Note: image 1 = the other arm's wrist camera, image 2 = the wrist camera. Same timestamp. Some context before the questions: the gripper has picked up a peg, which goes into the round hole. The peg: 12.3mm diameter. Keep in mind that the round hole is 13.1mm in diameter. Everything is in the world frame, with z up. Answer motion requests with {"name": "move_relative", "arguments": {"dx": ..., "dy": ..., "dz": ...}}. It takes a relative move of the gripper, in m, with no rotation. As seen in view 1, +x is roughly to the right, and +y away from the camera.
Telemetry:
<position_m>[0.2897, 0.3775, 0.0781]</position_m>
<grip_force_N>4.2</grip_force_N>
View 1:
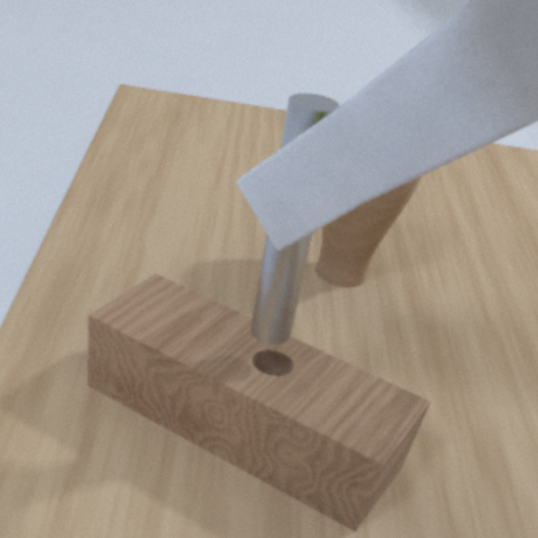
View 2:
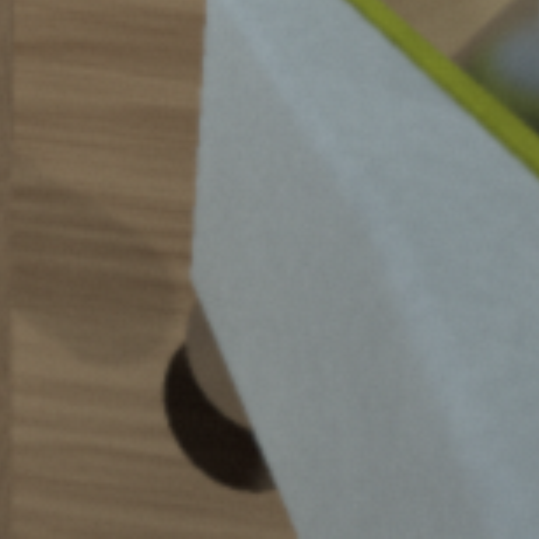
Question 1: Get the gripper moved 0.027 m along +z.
{"name": "move_relative", "arguments": {"dx": 0.0000, "dy": 0.0000, "dz": 0.0270}}

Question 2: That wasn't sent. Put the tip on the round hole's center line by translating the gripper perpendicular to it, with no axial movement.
{"name": "move_relative", "arguments": {"dx": 0.0027, "dy": -0.0004, "dz": 0.0000}}
